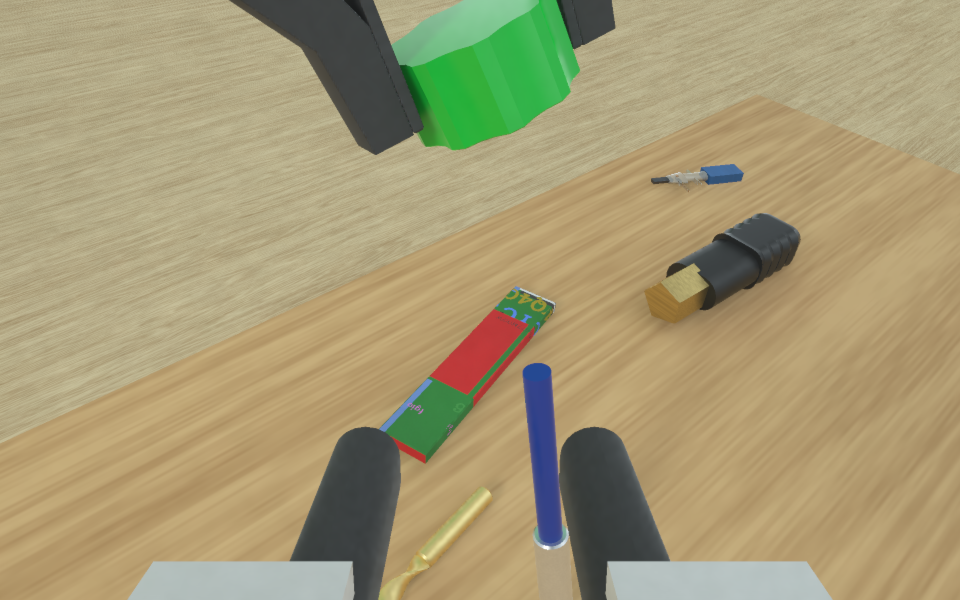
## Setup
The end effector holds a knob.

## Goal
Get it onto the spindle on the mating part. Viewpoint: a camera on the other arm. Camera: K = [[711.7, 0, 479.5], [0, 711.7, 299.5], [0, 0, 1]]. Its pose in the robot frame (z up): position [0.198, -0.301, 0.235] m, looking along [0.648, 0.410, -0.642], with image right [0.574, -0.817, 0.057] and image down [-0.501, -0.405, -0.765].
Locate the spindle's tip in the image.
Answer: [536, 371]
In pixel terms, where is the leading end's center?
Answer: [498, 103]
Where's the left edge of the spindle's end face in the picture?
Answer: [522, 373]
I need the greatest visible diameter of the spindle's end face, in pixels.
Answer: 29 px
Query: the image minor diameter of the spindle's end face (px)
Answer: 18 px
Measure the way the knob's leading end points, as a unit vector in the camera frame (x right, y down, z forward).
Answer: [0.39, 0.74, 0.54]
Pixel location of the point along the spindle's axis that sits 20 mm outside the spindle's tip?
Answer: [531, 305]
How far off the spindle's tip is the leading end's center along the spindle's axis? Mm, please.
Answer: 68.6 mm
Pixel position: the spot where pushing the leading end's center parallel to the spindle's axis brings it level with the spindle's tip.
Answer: [524, 372]
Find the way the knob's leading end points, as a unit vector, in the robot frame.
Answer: [0.21, -0.40, -0.89]
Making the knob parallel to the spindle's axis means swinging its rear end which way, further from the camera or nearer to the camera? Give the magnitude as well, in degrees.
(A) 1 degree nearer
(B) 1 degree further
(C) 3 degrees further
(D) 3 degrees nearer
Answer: C
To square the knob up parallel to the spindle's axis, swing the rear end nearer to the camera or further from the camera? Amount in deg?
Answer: Further, 3 degrees
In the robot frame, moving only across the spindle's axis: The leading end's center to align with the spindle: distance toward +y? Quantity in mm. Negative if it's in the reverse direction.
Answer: -2.5
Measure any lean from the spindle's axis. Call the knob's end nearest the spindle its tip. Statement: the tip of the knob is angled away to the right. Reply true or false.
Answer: true
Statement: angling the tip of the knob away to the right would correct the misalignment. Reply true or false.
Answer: false
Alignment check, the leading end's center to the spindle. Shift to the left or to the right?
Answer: Right
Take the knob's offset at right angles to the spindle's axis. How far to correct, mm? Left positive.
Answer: -3.1 mm
